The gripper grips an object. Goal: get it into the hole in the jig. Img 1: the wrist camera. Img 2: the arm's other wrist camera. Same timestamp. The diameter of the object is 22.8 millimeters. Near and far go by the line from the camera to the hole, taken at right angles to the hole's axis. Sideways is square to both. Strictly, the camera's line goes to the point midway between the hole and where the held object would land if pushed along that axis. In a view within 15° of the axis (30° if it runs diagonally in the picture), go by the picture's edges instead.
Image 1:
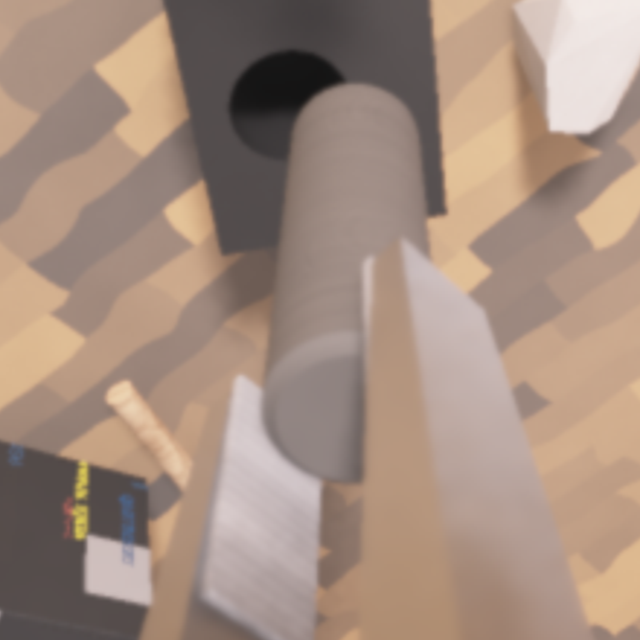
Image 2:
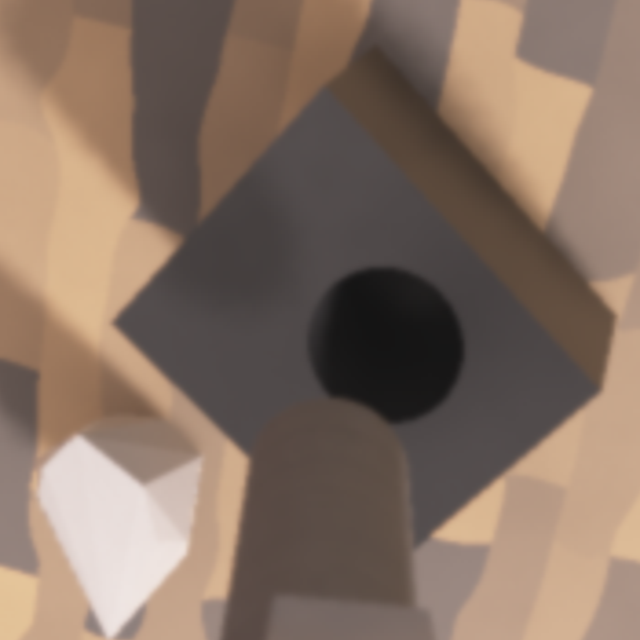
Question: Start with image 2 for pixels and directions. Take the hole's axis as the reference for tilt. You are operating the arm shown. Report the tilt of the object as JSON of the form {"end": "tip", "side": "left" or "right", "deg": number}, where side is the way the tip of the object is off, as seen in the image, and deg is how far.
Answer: {"end": "tip", "side": "left", "deg": 10}
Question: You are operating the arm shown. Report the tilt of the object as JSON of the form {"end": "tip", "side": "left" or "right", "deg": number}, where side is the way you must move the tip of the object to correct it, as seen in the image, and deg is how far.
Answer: {"end": "tip", "side": "right", "deg": 10}
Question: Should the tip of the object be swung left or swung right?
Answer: It should be swung right.
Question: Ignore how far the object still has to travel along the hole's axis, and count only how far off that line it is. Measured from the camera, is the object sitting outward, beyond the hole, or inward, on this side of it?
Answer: Outward
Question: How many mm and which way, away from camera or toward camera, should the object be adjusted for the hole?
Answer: 10.7 mm toward the camera.
